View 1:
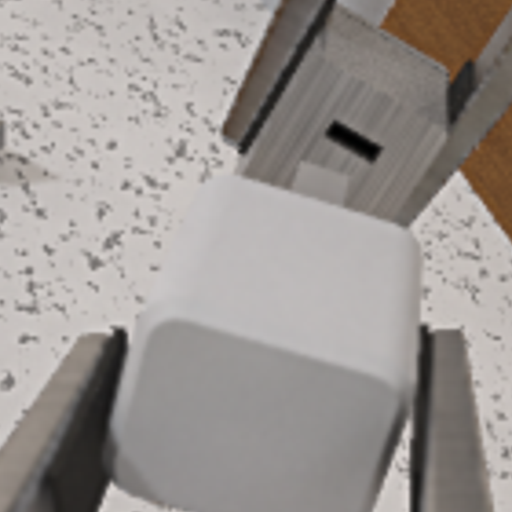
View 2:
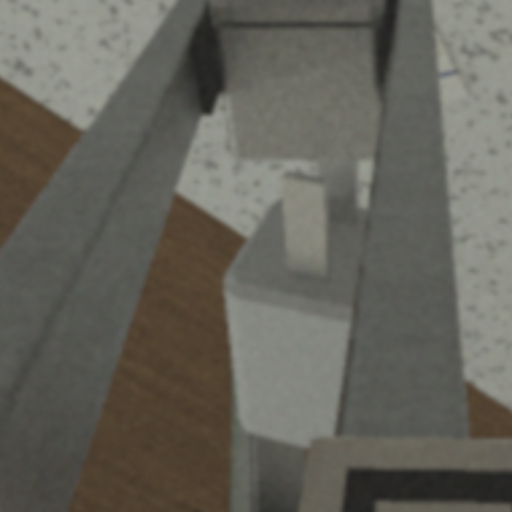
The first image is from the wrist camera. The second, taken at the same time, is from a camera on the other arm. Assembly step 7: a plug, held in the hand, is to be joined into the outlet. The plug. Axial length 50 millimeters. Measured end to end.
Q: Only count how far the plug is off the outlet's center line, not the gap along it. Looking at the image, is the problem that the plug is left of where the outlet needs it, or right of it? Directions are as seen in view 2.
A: It's left of it.

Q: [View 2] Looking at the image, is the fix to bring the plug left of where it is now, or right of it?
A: The fix is to bring it right.

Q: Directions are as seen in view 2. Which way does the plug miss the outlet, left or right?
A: left

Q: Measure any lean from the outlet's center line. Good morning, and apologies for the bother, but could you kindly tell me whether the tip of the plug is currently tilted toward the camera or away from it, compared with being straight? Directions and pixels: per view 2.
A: Away

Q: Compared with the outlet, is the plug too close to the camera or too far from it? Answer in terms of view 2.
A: Too far

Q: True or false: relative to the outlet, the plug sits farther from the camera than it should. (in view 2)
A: True

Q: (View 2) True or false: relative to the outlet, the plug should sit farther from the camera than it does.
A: False
